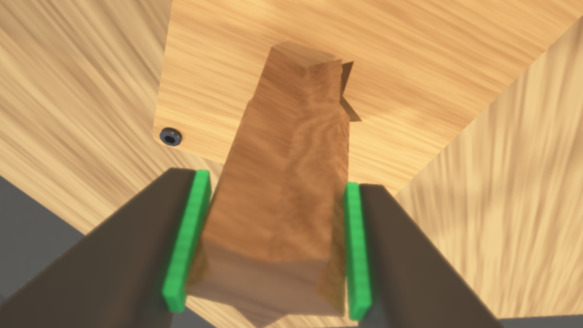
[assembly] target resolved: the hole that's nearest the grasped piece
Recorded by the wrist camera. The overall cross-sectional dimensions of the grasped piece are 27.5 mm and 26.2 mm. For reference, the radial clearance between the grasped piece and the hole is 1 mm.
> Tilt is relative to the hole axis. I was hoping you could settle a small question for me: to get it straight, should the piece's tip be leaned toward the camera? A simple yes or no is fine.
Yes

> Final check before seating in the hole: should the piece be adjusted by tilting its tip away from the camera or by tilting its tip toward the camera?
It should be adjusted by tilting its tip 5° toward the camera.

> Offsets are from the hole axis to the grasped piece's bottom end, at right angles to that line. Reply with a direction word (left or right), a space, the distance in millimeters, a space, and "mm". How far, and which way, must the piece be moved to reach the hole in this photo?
right 2.2 mm

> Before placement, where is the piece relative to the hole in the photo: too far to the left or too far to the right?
It's too far to the left.

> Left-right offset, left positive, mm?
2.2 mm

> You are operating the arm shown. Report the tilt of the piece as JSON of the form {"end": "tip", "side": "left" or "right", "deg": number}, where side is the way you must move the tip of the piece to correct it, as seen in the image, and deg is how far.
{"end": "tip", "side": "left", "deg": 2}

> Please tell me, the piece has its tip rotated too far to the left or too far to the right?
Too far to the right.

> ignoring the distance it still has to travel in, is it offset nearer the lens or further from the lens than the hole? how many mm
nearer the lens, 2.6 mm

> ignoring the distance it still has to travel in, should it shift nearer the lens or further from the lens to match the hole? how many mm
further from the lens, 2.6 mm
